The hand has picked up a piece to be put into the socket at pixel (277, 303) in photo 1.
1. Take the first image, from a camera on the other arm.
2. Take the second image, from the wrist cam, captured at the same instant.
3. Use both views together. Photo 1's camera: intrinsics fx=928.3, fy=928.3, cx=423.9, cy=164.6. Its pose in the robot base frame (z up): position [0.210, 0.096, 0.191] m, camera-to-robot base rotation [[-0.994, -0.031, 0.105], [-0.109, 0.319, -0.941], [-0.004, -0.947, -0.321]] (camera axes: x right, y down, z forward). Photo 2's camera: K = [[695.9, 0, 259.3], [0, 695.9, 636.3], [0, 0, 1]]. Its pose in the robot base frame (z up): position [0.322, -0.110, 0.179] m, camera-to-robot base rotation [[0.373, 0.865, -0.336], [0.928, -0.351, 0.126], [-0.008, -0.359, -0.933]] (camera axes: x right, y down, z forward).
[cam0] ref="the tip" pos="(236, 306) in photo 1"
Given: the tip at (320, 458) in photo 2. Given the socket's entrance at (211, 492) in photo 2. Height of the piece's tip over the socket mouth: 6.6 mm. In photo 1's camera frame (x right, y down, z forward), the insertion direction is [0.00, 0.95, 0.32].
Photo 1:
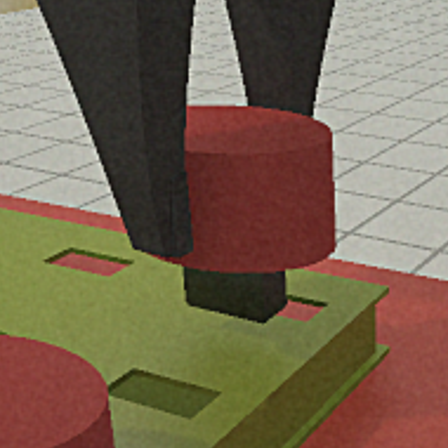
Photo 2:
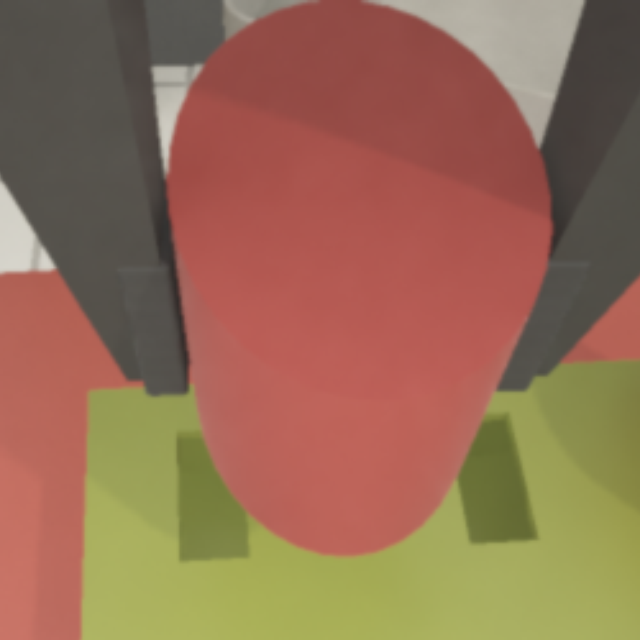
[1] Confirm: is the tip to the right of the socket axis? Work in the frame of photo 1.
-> No
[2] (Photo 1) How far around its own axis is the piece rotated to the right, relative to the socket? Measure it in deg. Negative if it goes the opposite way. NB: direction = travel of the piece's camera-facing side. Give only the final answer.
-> -0.9
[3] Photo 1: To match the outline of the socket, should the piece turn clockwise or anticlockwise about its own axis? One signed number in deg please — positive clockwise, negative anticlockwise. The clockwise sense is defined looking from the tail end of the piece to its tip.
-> -0.9
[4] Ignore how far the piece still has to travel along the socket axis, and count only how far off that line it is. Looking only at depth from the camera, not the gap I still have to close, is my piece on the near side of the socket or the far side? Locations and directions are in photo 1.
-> It's on the near side.
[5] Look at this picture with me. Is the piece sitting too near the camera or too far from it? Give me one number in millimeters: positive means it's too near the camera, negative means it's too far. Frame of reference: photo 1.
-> +12.9 mm
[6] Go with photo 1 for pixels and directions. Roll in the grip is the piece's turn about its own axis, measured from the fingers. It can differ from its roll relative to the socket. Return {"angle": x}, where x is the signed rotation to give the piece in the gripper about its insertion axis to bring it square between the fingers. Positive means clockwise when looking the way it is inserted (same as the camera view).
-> {"angle": 2.3}
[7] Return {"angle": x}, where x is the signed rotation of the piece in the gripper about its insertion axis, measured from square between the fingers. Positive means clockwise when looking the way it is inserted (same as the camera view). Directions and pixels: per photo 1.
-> {"angle": -2.3}
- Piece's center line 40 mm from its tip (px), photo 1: (223, 131)
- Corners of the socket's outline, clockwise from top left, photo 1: (225, 303), (249, 286), (329, 303), (306, 322)
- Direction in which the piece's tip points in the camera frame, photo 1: [0.00, 0.95, 0.32]
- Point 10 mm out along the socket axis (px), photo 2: (206, 451)
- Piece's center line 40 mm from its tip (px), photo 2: (354, 181)
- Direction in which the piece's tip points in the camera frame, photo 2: [0.01, 0.36, 0.93]
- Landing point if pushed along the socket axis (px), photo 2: (317, 484)
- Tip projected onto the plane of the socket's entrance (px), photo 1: (238, 333)
